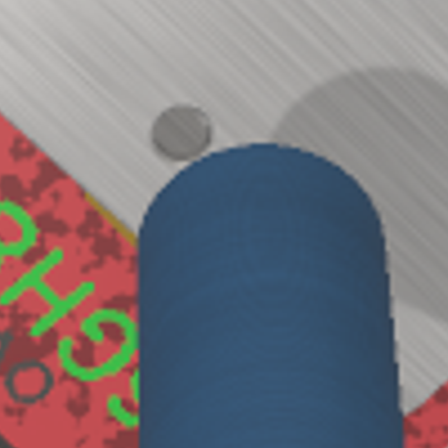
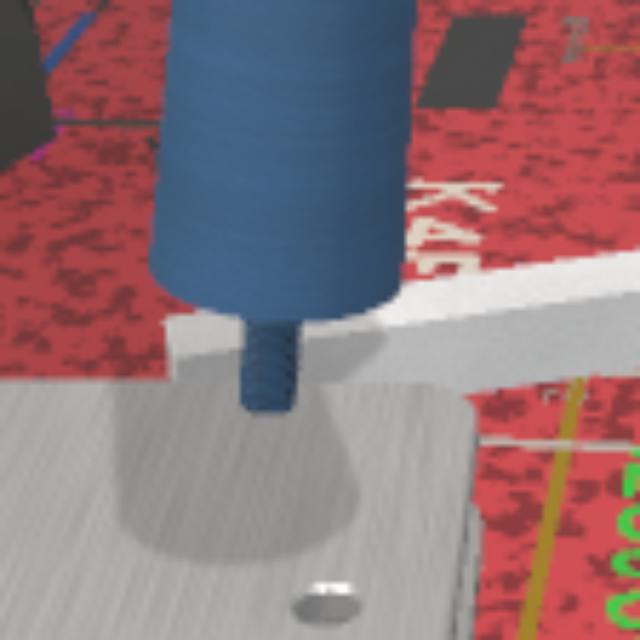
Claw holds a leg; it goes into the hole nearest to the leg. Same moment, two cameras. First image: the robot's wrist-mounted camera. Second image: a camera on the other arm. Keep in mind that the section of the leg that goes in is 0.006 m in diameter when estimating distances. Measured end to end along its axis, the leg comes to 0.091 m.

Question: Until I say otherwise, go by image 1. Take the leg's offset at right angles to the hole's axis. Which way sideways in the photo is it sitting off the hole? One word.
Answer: right
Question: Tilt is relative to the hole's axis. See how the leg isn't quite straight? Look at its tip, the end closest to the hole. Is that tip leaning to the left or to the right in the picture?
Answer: Right
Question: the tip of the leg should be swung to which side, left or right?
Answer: left
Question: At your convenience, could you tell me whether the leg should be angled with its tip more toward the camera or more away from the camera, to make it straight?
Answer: Away
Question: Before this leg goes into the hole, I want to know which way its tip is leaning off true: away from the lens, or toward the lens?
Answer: Toward the lens
